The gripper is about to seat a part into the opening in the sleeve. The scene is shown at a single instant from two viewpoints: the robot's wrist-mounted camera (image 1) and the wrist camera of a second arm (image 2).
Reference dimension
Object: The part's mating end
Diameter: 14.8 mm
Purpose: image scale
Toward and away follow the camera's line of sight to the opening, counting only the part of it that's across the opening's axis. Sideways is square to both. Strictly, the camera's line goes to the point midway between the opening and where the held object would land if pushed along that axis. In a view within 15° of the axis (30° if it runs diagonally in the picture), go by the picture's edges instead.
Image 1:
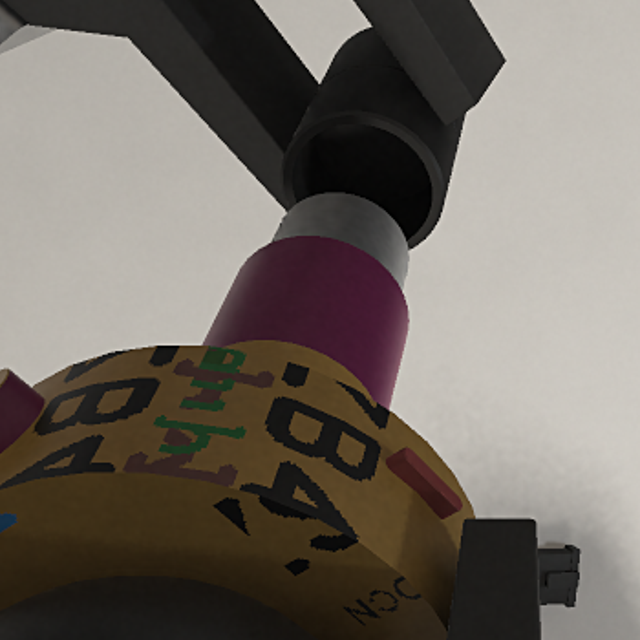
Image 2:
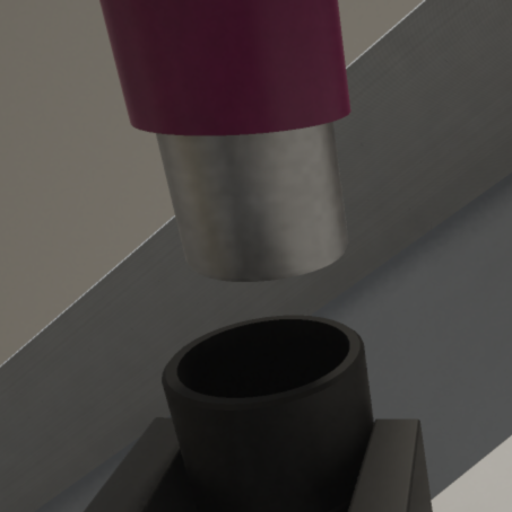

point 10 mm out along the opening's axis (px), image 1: (347, 230)
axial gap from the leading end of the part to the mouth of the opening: 10.4 mm
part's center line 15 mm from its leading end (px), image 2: (242, 93)
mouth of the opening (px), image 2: (266, 354)
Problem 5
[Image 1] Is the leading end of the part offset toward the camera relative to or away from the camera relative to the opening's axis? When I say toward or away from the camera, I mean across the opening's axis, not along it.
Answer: away
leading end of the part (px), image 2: (270, 253)
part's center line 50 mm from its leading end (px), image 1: (226, 572)
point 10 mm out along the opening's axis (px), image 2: (248, 263)
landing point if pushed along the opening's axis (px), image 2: (287, 347)
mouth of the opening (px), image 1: (362, 189)
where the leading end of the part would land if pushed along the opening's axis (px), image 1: (359, 205)
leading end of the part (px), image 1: (344, 249)
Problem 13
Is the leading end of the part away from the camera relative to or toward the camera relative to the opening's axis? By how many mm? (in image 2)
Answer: away, 0.7 mm
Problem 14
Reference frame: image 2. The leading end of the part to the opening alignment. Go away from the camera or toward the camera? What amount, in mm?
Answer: toward, 0.7 mm
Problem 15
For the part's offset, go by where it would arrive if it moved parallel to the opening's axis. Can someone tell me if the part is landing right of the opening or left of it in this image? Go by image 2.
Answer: It's landing right of it.
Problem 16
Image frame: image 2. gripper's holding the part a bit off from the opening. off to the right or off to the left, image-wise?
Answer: to the right
